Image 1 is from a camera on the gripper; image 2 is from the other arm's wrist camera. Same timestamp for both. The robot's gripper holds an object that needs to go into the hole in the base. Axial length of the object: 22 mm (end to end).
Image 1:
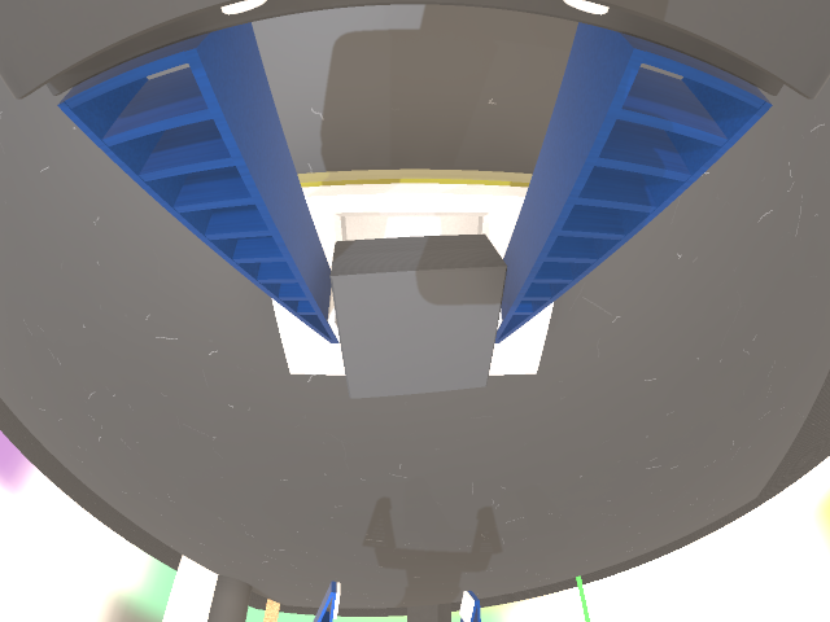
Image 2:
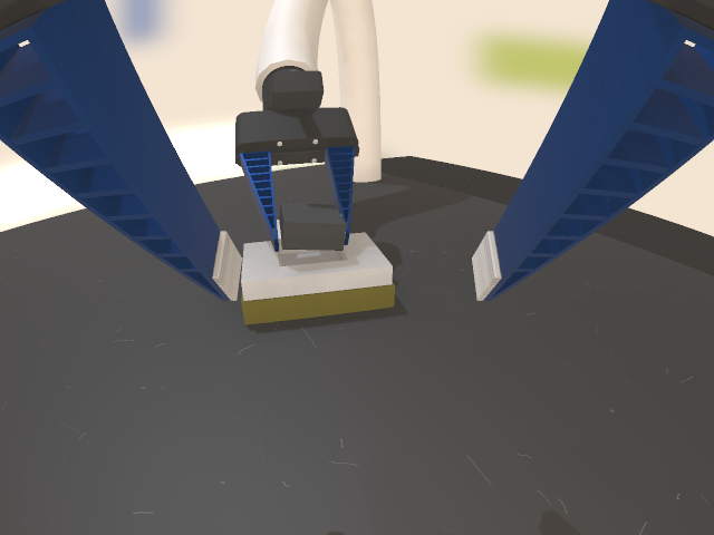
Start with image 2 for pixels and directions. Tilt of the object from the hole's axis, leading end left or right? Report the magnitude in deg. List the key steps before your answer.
Leading end at (309, 238)
20 mm back along its center line: (311, 215)
If it were straight, that would be at (308, 214)
The difference has a component of 3.2 px right
At about 1.27 px/mm, that's 3.2 / 1.27 = 2.5 mm
Its rear end leans asin(2.5 / 20) = 7° that way, so its leading end points left
Answer: left, 7°
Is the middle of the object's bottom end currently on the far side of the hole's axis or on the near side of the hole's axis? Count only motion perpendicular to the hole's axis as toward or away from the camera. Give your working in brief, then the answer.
Image 2: leading end at (309, 238), hole at (309, 250)
Image 1: leading end at (411, 298), hole at (411, 281)
Let g be the gap along the axis, d the offset away from image 2's camera, and s the offset to the right in image 2
s ≈ 0.1 mm
In image 2 it looks 9.7 mm out along the axis: 0.93 g + 0.37 d = 9.7
In image 1 it looks 5.9 mm out along the axis: 0.47 g - 0.88 d + 0.08 s = 5.9
Solving: g = 10.8 mm, d = -0.9 mm
Answer: near side
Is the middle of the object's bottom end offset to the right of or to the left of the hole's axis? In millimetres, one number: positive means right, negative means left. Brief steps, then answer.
Leading end at (309, 238), hole at (309, 250)
Gap along the axis ≈ 10.8 mm
Pushed straight in, it lands at (309, 251)
Its miss has a component of 0.1 px right
Scale that way ≈ 1.22 px/mm
Offset = 0.1 / 1.22 = 0.1 mm
Answer: +0.1
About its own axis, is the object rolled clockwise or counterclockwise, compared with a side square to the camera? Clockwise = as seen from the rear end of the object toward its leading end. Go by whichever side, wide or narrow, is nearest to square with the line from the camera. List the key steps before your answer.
Across its leading end, its midline runs from (281, 237) to (336, 239)
Square to the camera, that would run from (281, 236) to (337, 241)
So it's rolled about 9° counterclockwise
Answer: counterclockwise
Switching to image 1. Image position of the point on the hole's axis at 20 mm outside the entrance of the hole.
(411, 311)
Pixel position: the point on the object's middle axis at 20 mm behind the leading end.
(419, 336)
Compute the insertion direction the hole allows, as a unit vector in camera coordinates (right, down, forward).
[0.00, -0.54, 0.84]
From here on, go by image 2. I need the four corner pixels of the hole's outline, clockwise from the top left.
(278, 243), (333, 238), (345, 259), (281, 265)
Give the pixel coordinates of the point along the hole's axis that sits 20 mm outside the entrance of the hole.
(308, 227)
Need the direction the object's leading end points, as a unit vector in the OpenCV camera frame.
[-0.13, 0.89, 0.43]
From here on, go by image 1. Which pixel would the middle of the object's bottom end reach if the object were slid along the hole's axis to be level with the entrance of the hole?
(411, 283)
